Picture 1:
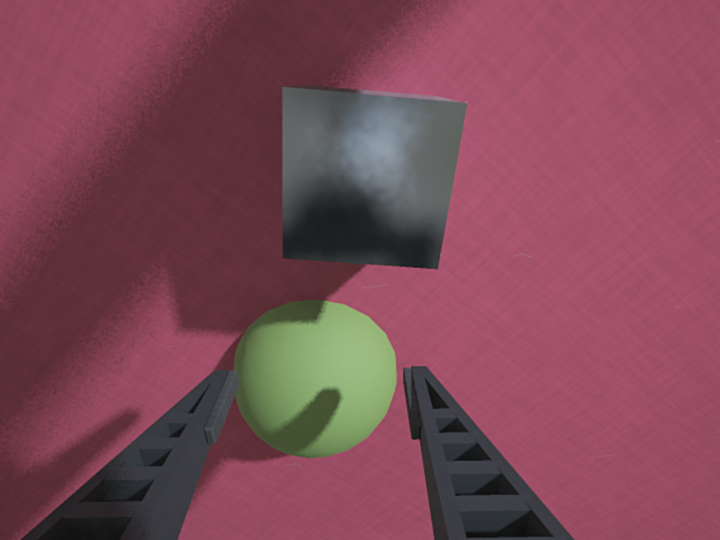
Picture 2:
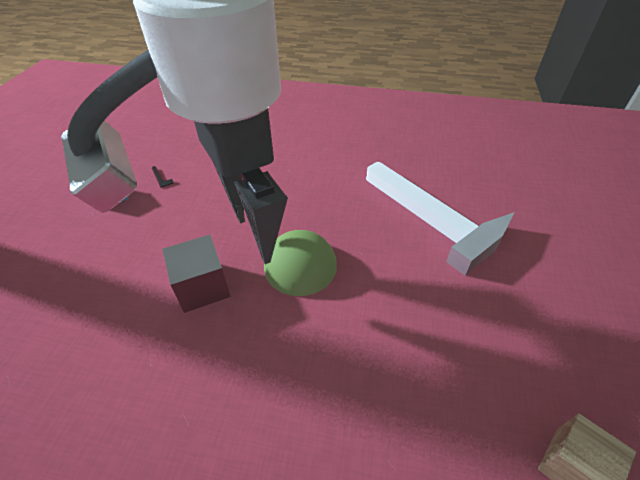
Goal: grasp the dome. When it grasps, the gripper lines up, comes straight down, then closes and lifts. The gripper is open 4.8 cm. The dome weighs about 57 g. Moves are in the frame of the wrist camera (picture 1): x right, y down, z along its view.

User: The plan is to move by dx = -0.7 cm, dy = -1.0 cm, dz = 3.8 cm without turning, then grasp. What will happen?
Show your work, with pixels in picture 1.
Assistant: Open fingertips: [250, 324] and [374, 321]
Their height above the table: 1.2 cm
Way in: clear.
The fingers overlap it by 0.8 cm from their tips.
They only catch its edge, so the first finger pushes it aside.
Answer: A finger catches its edge, and pushes it aside.

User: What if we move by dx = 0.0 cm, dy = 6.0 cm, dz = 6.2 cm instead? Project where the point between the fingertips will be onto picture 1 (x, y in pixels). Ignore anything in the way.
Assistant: [334, 473]

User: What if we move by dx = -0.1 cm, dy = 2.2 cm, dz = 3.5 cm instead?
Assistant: [327, 408]

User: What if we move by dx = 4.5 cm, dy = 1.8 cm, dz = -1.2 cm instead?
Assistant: [485, 453]

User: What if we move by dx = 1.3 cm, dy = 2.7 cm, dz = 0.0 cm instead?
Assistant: [363, 468]

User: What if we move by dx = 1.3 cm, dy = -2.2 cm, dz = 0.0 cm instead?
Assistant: [363, 300]
